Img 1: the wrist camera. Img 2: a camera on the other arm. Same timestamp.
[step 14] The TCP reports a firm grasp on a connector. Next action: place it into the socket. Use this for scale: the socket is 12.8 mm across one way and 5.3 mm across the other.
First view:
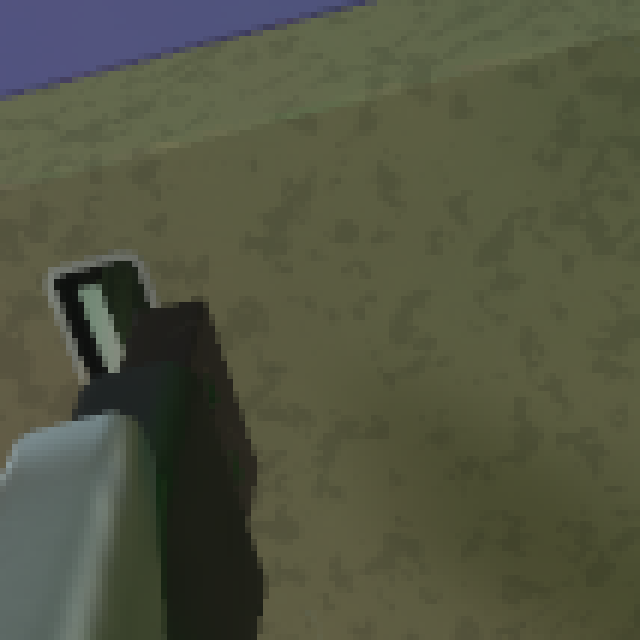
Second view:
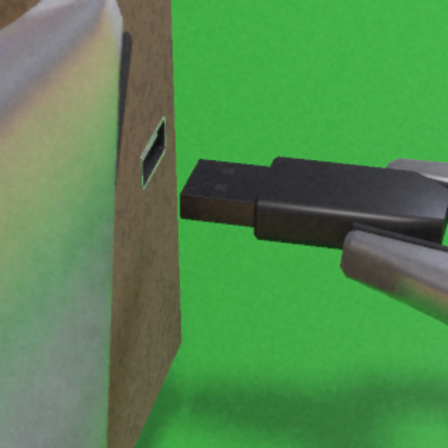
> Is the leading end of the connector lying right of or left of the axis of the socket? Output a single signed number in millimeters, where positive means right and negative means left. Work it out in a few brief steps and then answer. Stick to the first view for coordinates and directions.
Leading end at [197, 391], socket at [124, 357]
Gap along the axis ≈ 5.7 mm
Pushed straight in, it lands at [207, 347]
Its miss has a component of 78.3 px right
Scale that way ≈ 16.32 px/mm
Offset = 78.3 / 16.32 = 4.8 mm
Answer: 4.8
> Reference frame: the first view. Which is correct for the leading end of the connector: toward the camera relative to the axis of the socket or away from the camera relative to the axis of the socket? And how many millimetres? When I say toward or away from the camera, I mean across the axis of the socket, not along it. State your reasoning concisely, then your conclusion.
The first view: leading end at [197, 391], socket at [124, 357]
The second view: leading end at [189, 188], socket at [153, 152]
Let g be the gap along the axis, d the offset away from the first view's camera, and s the offset to the right in the first view
s ≈ 4.8 mm
In the first view it looks 0.8 mm out along the axis: 0.48 g + 0.88 d - 0.02 s = 0.8
In the second view it looks 6.0 mm out along the axis: 0.97 g - 0.25 d = 6.0
Solving: g = 5.7 mm, d = -2.1 mm
Answer: Toward, 2.1 mm
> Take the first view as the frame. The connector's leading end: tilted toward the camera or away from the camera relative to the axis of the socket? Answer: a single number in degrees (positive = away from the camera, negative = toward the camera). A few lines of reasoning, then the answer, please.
If it were straight, the connector would be seen about 29° from end-on
It's seen about 29° from end-on
Its back end leans 29 - 29 = 0°
Answer: 0
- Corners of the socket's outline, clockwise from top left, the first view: [50, 276], [132, 256], [196, 435], [116, 453]
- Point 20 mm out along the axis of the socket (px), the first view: [77, 521]
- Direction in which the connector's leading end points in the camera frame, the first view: [0.12, -0.53, 0.84]
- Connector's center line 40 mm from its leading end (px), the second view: [446, 217]
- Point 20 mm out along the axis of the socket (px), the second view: [280, 166]
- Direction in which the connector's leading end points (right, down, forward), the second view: [-0.97, -0.14, 0.19]
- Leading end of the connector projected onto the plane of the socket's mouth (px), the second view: [153, 184]
